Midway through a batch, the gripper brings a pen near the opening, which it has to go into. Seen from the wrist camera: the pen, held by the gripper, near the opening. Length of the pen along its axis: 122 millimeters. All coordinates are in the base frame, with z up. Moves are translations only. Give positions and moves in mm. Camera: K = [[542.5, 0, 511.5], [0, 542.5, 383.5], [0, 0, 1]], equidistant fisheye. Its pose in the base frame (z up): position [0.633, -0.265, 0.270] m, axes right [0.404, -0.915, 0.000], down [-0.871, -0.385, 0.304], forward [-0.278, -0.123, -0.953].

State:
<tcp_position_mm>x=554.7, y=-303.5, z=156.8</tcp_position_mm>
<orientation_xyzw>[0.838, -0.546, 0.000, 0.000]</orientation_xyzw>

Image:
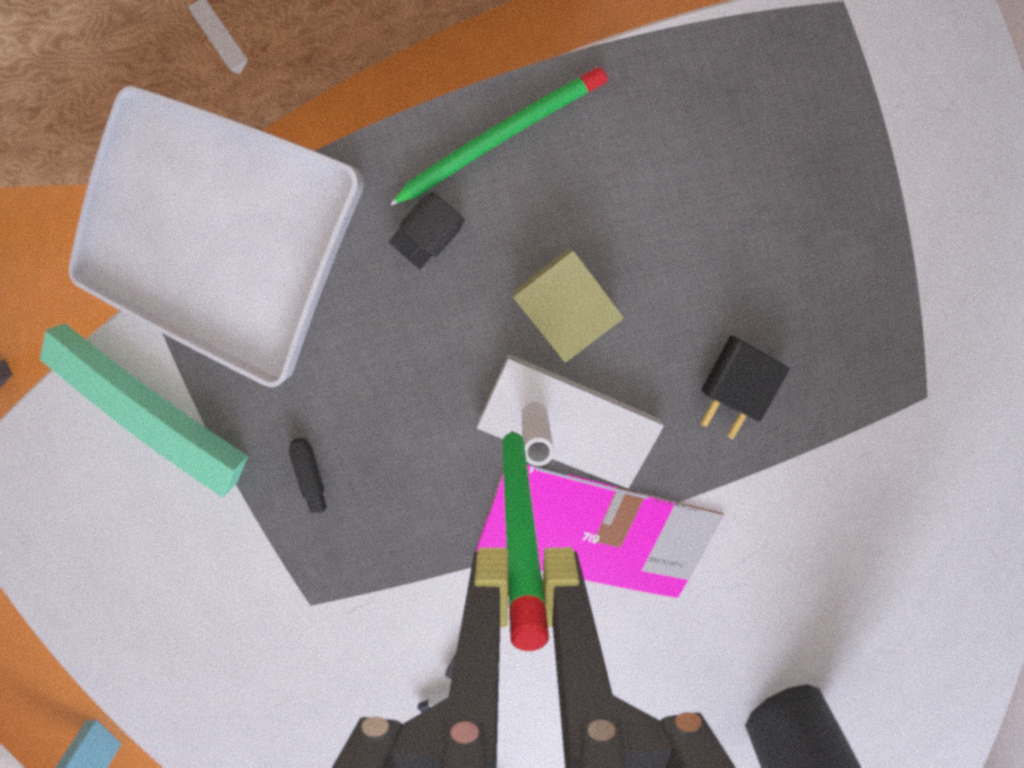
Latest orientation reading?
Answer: [0.838, -0.546, 0.000, 0.000]

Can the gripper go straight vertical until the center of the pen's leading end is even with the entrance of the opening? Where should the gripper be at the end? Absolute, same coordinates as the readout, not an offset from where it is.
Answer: x=554.7, y=-303.5, z=154.2
